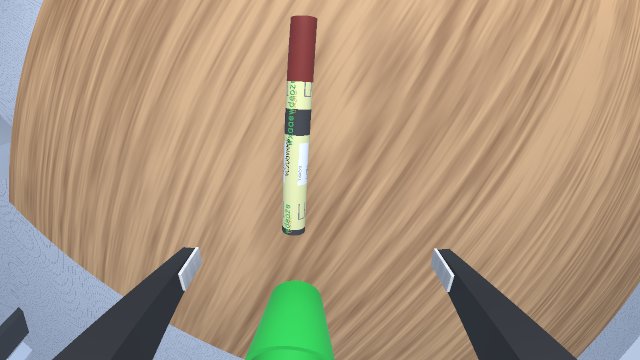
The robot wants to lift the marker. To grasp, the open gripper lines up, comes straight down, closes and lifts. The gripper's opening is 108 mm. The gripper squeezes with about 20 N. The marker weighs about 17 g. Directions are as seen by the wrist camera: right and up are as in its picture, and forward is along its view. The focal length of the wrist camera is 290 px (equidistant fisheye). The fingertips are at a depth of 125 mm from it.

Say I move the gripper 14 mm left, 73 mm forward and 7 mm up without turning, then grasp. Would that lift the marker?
Yes.

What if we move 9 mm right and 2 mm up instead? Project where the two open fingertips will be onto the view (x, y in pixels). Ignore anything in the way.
[217, 252] and [448, 251]

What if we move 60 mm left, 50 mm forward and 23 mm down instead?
[154, 262] and [307, 273]
